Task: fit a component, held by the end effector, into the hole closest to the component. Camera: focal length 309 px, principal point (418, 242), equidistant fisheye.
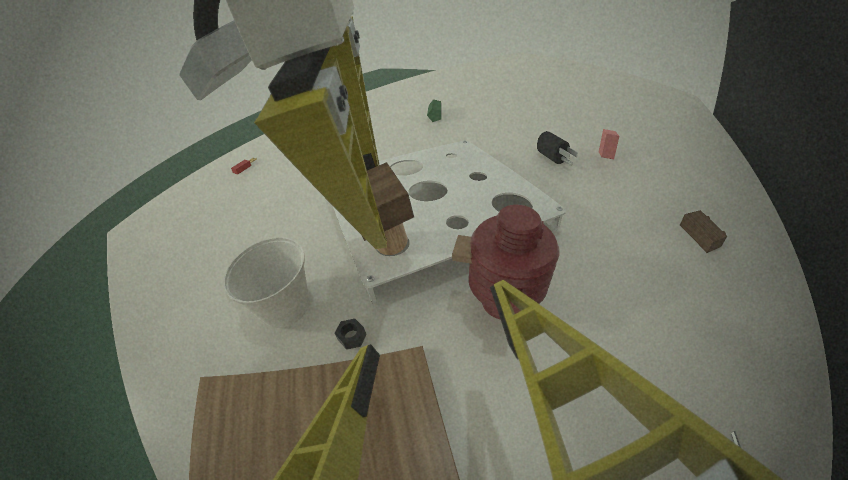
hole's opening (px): (392, 244)
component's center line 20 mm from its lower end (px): (384, 223)
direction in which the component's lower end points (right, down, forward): [0.15, 0.57, 0.81]
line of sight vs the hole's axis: 49 degrees
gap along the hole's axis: 2.9 mm
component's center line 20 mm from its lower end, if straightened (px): (387, 218)
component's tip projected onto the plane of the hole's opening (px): (392, 244)
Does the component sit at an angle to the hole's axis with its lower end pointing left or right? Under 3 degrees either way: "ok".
right
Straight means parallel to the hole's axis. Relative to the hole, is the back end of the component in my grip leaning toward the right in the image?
No
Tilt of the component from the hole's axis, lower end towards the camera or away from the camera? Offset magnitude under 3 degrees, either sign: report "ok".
away
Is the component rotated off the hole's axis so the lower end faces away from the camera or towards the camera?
away
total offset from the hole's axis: 0.5 mm
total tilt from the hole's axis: 14 degrees
